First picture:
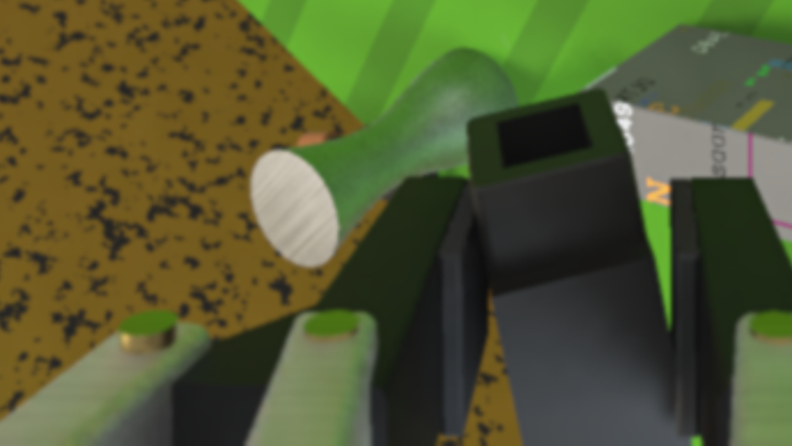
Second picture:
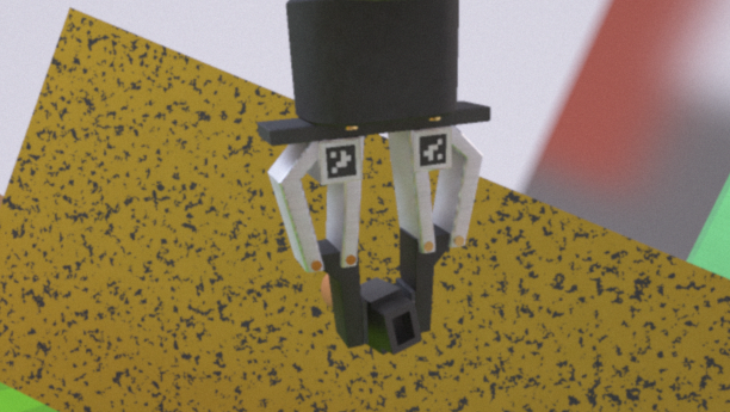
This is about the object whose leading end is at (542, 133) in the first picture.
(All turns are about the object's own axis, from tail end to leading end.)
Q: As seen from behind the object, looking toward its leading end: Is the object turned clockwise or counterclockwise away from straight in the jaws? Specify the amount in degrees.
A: 9° clockwise

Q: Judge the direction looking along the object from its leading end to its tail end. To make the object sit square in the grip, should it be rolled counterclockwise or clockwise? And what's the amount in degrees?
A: 9° clockwise

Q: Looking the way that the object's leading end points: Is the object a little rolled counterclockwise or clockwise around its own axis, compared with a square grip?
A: clockwise

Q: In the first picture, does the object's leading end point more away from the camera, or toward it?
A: toward
